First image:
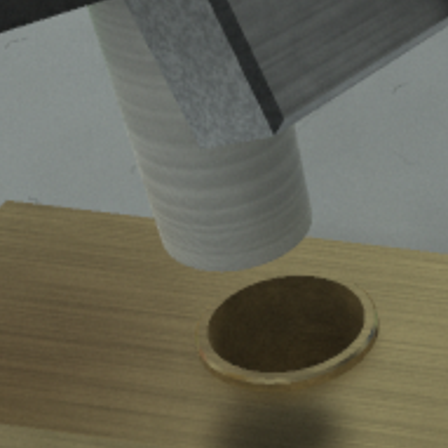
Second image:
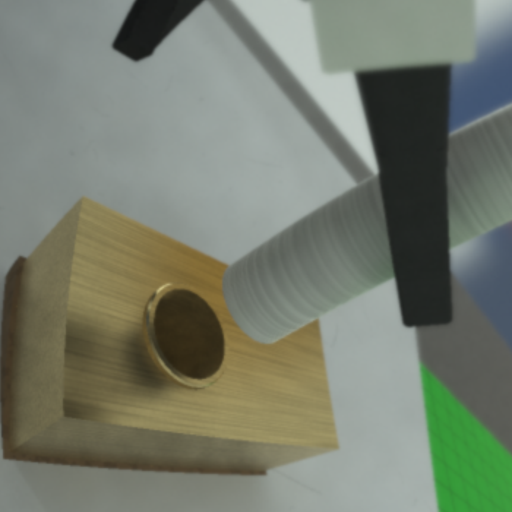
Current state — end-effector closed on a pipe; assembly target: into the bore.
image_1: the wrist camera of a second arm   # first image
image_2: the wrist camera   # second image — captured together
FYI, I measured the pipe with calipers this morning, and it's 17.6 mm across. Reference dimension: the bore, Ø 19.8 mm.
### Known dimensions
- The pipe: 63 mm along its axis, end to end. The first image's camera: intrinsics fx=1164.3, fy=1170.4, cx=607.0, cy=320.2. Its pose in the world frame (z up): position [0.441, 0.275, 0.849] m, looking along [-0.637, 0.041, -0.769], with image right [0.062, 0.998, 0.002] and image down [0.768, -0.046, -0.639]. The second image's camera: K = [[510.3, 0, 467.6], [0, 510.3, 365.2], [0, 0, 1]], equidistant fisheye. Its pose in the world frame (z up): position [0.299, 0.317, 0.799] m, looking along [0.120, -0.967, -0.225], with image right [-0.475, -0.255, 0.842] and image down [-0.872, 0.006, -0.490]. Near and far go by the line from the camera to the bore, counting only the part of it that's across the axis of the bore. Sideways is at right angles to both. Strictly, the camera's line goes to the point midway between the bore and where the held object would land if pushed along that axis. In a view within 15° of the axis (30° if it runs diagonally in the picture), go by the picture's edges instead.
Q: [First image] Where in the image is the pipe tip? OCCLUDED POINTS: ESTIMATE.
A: x=237, y=223

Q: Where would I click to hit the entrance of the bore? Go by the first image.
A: x=287, y=321

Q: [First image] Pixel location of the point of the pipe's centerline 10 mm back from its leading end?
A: x=219, y=154

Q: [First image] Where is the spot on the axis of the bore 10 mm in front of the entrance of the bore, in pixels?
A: x=276, y=258

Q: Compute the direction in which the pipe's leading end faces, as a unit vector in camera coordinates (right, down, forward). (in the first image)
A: [-0.01, 0.73, 0.69]

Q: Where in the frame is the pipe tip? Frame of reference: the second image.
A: x=254, y=302

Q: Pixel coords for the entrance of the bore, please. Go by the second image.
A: x=191, y=333

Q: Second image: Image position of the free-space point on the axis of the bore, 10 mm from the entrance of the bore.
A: x=222, y=315

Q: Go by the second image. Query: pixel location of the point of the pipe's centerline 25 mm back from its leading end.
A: x=357, y=241

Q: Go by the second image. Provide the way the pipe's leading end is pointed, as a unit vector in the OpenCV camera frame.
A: [-0.89, 0.38, 0.26]

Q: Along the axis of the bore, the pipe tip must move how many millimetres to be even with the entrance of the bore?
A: 15.7 mm

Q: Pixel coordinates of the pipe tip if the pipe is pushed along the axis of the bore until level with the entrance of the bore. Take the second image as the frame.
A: x=202, y=330

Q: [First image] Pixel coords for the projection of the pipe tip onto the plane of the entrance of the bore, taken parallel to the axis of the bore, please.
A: x=257, y=325

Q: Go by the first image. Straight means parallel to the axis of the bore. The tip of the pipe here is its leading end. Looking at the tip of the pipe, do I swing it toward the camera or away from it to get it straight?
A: Toward

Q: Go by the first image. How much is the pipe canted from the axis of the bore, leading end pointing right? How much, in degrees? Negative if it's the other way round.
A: +3

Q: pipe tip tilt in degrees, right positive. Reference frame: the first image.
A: 3
